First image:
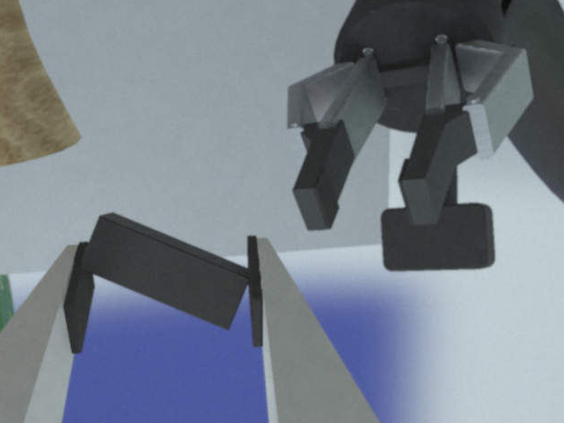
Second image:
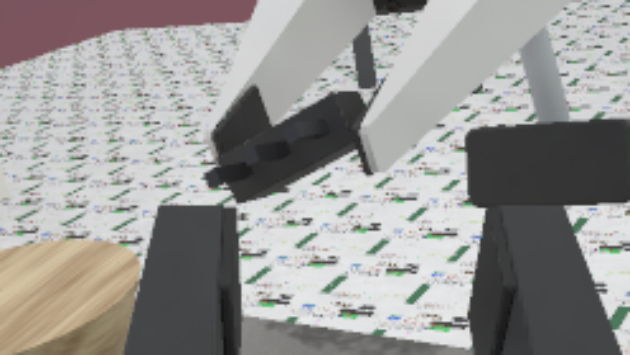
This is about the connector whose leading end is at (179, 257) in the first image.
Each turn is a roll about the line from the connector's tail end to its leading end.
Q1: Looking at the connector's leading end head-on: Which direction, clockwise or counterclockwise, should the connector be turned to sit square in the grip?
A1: Clockwise
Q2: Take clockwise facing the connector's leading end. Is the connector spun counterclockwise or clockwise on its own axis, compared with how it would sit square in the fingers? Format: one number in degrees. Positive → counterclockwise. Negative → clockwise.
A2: 24
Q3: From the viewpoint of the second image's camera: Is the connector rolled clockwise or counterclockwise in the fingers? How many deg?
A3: 24° counterclockwise
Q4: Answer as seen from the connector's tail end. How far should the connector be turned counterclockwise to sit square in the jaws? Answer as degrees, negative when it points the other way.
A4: 24
